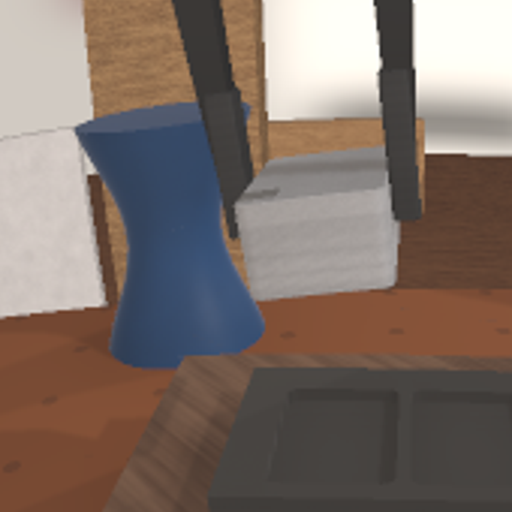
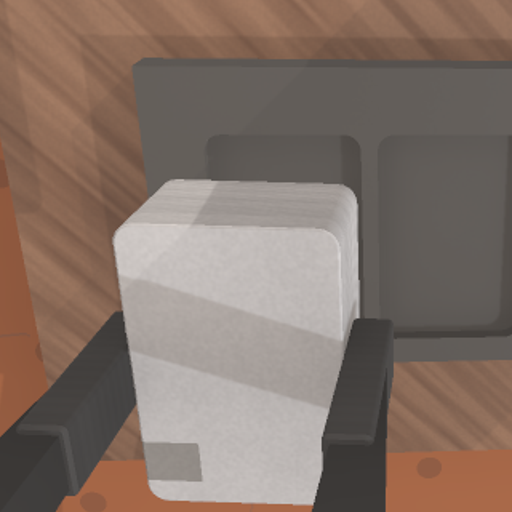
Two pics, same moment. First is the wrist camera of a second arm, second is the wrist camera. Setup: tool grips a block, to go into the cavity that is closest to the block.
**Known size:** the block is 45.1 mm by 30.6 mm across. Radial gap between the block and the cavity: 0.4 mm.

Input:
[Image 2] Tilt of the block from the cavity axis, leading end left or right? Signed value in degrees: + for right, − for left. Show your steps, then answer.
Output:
Leading end at (266, 314)
20 mm back along its center line: (239, 371)
If it were straight, that would be at (253, 370)
The difference has a component of 13.7 px left
At about 7.05 px/mm, that's 13.7 / 7.05 = 1.9 mm
Its rear end leans asin(1.9 / 20) = 5° that way, so its leading end points right
Answer: 5
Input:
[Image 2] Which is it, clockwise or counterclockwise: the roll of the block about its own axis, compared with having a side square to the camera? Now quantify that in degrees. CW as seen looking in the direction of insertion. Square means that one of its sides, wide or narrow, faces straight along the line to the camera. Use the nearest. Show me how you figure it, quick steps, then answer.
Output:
Across its leading end, its midline runs from (174, 311) to (359, 317)
Square to the camera, that would run from (179, 273) to (351, 353)
So it's rolled about 26° counterclockwise
Answer: Counterclockwise, 26°
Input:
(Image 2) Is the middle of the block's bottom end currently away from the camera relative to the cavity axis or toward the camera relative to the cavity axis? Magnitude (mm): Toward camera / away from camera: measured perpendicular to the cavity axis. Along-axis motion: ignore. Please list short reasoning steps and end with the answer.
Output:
Image 2: leading end at (266, 314), cavity at (288, 243)
Image 1: leading end at (331, 258), cavity at (336, 431)
Let g be the gap along the axis, d the offset away from image 2's camera, and s the offset to the right in image 2
s ≈ -0.9 mm
In image 2 it looks 12.2 mm out along the axis: 0.34 g + 0.94 d + 0.01 s = 12.2
In image 1 it looks 40.5 mm out along the axis: 0.85 g - 0.49 d - 0.19 s = 40.5
Solving: g = 45.5 mm, d = -3.5 mm
Answer: Toward, 3.5 mm
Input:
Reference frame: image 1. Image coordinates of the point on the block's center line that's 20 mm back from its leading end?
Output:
(320, 176)
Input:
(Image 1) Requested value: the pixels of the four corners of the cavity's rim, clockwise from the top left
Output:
(288, 388), (399, 389), (395, 484), (261, 482)
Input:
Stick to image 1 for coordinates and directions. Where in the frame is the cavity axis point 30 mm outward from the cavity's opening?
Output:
(332, 324)
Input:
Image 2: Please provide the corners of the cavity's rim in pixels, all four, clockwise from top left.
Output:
(202, 134), (360, 134), (364, 339), (222, 341)
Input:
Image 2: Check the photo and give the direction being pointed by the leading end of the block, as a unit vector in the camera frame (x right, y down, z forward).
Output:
[0.02, -0.44, 0.90]
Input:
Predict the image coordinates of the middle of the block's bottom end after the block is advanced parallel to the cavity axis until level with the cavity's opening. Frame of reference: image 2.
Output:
(287, 226)
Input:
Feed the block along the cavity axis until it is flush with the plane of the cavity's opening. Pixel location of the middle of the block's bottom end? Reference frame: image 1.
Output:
(337, 424)
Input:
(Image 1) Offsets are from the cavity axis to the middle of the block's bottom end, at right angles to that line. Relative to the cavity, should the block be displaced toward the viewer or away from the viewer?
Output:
Toward the viewer
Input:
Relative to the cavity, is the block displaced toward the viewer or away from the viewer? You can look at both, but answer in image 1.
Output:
Away from the viewer
